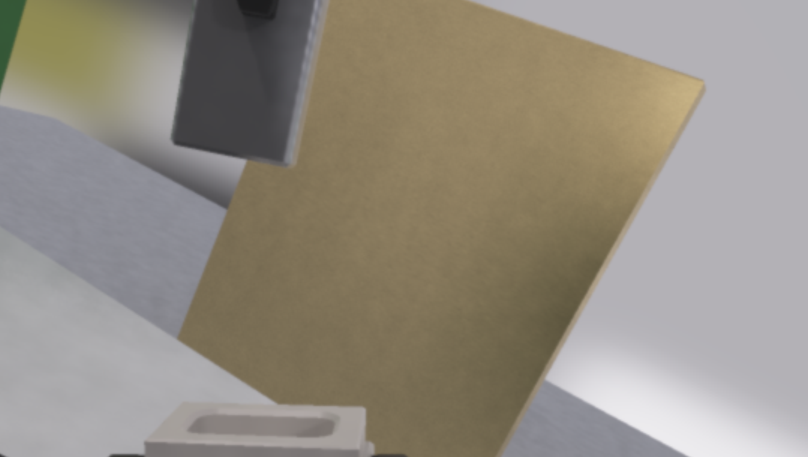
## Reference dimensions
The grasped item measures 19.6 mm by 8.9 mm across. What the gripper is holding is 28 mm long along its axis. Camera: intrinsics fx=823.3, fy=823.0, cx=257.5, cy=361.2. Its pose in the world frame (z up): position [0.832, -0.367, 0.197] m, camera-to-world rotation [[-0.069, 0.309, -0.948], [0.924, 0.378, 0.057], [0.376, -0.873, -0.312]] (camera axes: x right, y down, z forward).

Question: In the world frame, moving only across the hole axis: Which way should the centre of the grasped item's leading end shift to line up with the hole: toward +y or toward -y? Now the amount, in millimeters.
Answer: +y, 4 mm
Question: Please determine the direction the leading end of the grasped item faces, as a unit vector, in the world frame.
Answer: [0.09, 0.20, -0.98]
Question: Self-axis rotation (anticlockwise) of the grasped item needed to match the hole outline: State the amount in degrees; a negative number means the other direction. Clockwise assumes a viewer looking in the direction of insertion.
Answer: 0
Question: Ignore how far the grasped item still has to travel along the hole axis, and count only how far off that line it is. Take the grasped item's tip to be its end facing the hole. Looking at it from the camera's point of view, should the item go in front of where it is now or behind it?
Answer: front
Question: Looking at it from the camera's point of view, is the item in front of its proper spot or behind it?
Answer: behind
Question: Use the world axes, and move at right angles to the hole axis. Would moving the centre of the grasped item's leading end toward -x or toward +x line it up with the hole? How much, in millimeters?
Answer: +x, 4 mm
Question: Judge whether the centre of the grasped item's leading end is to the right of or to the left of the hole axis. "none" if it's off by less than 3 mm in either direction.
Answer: Left
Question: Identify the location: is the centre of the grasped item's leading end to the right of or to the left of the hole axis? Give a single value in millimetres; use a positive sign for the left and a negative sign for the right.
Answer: 4
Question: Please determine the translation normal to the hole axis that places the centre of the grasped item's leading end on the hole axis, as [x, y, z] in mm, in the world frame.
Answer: [3.7, 3.7, 2.0]
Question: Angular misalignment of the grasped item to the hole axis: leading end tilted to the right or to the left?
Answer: Left
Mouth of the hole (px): [261, 421]
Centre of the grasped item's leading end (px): [233, 157]
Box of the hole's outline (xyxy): [181, 408, 336, 436]
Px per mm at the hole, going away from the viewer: 1.7
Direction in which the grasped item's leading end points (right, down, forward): [-0.19, 0.95, 0.23]
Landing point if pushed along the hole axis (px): [238, 415]
